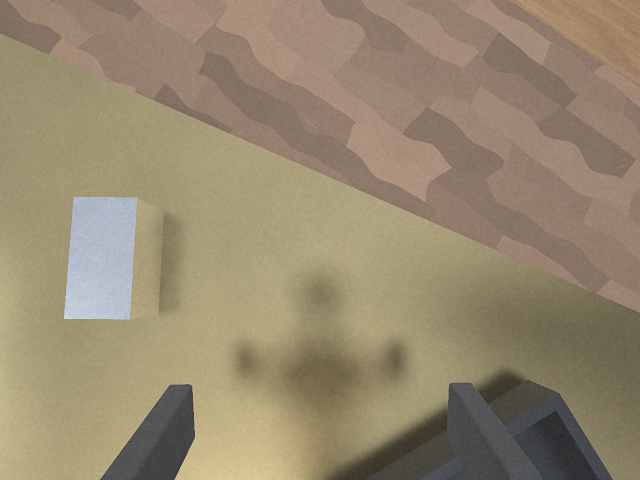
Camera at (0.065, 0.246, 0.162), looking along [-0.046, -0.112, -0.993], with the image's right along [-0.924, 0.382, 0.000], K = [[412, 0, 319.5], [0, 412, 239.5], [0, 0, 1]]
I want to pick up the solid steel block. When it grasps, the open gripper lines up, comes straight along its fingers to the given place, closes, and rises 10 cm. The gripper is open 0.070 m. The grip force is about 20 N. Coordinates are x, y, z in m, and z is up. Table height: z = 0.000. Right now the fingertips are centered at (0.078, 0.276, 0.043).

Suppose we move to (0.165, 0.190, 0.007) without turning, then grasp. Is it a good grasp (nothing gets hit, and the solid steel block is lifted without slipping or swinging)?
No.

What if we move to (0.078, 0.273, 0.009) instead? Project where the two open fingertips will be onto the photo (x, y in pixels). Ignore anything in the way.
(220, 375) and (414, 373)
